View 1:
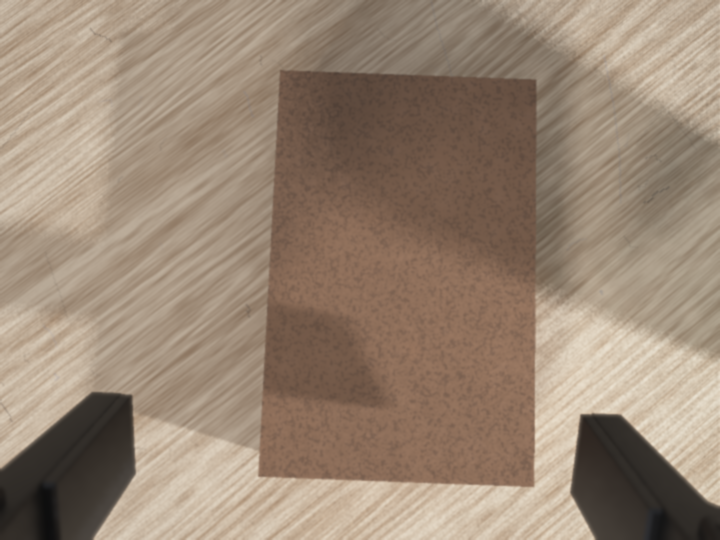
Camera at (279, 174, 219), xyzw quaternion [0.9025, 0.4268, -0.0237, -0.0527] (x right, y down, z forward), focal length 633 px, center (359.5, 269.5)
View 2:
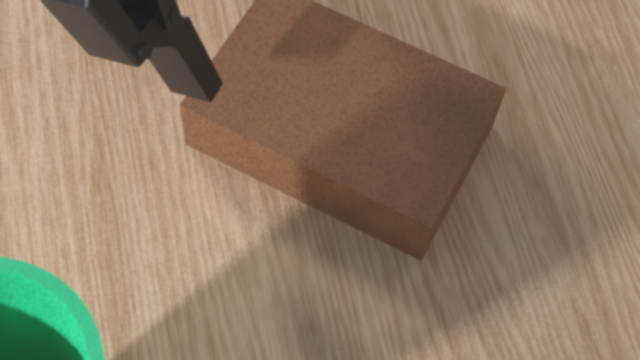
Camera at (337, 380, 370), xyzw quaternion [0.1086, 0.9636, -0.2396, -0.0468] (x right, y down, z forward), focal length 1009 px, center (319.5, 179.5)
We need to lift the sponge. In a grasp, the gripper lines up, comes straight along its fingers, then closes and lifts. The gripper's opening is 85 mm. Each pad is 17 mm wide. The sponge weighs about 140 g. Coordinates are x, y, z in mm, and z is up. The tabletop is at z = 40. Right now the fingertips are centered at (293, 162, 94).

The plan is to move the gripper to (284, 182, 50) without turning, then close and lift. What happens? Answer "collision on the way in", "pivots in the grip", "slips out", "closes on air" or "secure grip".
secure grip

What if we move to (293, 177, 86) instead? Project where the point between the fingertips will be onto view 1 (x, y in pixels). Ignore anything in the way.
(411, 390)

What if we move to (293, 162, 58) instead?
(355, 421)

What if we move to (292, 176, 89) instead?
(407, 388)

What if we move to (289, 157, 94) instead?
(321, 441)

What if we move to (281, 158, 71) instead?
(309, 395)

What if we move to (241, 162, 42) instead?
(238, 268)

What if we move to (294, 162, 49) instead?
(356, 418)
